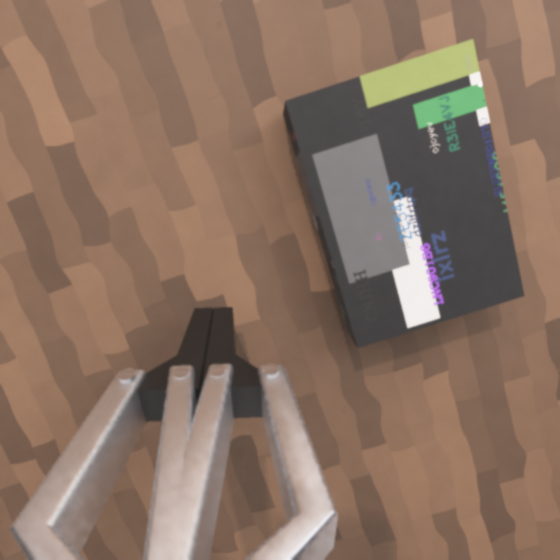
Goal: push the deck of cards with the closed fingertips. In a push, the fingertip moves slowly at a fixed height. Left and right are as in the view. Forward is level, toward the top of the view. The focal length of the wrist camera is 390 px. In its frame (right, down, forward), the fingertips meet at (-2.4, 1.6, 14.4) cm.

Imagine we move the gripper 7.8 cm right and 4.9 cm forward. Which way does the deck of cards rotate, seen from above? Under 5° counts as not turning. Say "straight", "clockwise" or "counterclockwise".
straight
